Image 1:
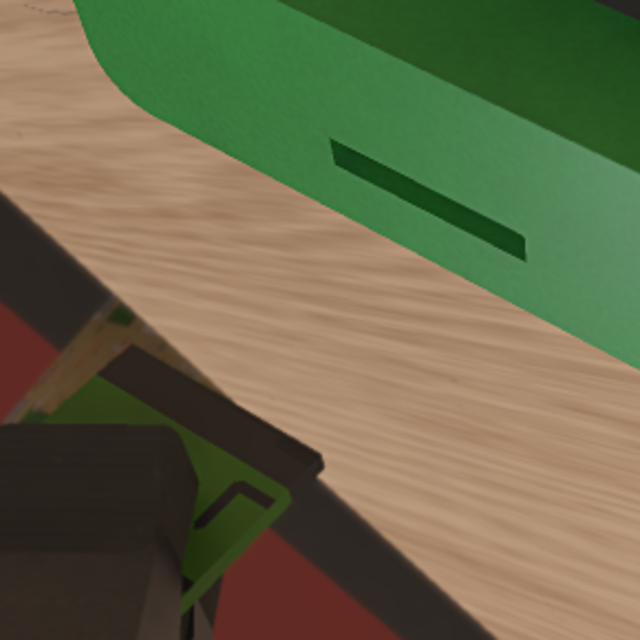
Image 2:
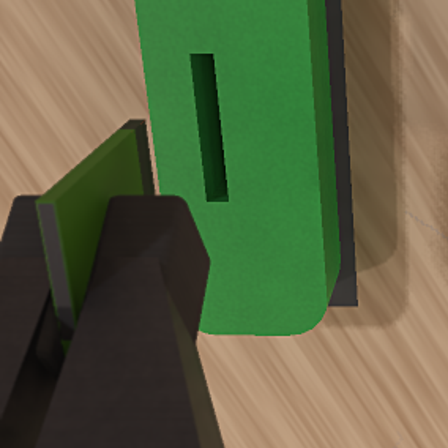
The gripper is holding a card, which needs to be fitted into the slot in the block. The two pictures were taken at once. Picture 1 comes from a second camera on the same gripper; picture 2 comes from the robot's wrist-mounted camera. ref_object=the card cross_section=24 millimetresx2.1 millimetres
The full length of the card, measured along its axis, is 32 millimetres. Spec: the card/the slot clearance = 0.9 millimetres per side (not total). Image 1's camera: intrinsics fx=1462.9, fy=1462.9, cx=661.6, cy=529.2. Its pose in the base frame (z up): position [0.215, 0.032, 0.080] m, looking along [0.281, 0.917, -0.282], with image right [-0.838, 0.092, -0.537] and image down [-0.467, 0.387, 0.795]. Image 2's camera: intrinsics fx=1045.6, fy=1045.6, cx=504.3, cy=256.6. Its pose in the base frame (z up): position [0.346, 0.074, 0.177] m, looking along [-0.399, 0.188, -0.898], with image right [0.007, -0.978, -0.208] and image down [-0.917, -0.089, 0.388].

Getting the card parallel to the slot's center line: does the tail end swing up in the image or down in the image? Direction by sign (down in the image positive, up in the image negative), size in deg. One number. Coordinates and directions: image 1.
0
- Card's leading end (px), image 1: (227, 403)
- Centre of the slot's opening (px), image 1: (426, 199)
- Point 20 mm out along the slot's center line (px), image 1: (301, 317)
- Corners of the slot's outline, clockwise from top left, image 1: (328, 137), (524, 236), (526, 262), (334, 164)
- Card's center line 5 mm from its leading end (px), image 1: (191, 437)
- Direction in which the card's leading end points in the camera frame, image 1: [0.54, -0.69, 0.47]
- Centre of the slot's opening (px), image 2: (209, 130)
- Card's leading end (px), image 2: (149, 201)
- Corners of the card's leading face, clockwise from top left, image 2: (130, 118), (146, 118), (167, 279), (152, 279)
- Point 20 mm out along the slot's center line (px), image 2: (176, 168)
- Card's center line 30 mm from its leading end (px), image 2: (69, 294)
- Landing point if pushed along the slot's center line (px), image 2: (207, 135)
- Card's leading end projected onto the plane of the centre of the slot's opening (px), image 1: (434, 206)

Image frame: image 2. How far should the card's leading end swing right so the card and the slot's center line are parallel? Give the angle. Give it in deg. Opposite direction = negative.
0
